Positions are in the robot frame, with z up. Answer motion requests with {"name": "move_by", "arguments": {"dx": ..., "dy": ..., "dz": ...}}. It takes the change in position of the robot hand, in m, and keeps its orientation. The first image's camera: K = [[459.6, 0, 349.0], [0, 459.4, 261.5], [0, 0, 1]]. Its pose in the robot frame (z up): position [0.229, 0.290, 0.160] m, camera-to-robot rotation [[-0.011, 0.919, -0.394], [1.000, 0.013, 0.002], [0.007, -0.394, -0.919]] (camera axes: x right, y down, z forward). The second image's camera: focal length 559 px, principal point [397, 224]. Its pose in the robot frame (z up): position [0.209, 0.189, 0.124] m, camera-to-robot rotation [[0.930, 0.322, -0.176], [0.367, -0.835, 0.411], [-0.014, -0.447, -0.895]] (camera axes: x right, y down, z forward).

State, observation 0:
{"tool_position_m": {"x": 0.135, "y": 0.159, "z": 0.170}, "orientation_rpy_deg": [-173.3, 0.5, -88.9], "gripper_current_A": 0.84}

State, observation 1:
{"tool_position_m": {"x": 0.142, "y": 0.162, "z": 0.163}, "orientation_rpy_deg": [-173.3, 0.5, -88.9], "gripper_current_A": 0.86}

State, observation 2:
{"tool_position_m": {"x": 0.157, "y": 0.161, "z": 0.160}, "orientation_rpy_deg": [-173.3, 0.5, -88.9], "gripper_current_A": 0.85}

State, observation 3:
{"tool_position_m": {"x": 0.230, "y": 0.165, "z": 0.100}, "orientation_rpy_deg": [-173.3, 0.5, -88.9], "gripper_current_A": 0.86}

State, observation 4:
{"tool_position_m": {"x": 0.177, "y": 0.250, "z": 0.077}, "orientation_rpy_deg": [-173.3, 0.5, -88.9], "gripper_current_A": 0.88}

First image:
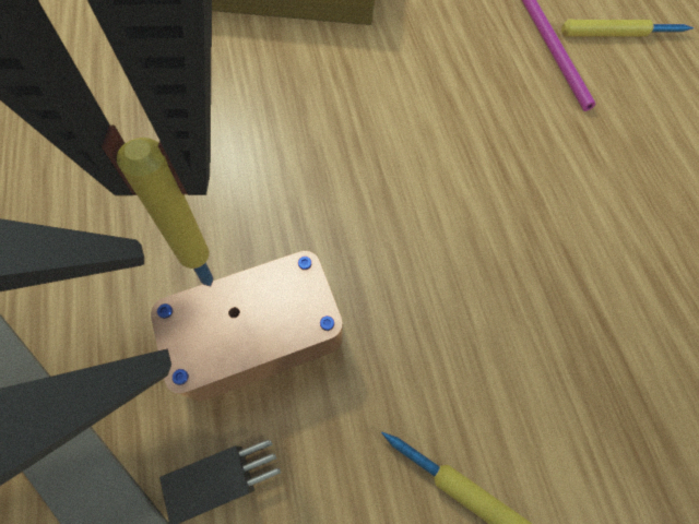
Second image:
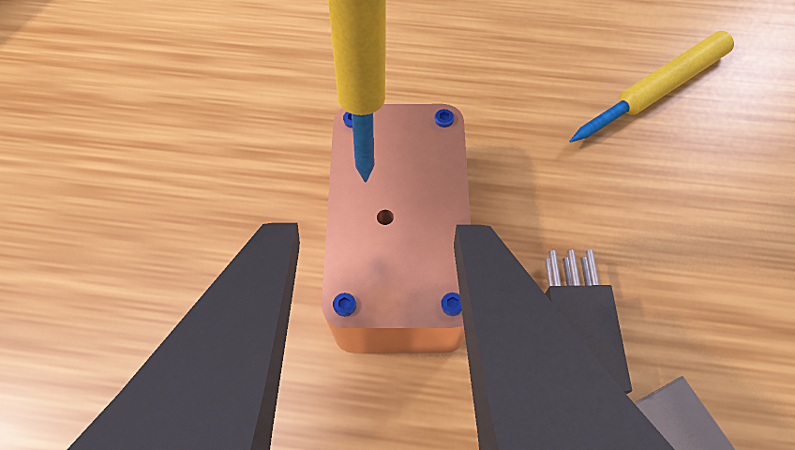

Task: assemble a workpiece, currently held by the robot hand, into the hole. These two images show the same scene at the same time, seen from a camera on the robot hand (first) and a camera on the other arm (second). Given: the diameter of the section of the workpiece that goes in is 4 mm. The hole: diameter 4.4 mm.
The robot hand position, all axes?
{"x": 0.177, "y": 0.250, "z": 0.077}
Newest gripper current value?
0.88 A
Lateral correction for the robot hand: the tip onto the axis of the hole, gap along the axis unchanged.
{"name": "move_by", "arguments": {"dx": 0.003, "dy": 0.003, "dz": 0.000}}
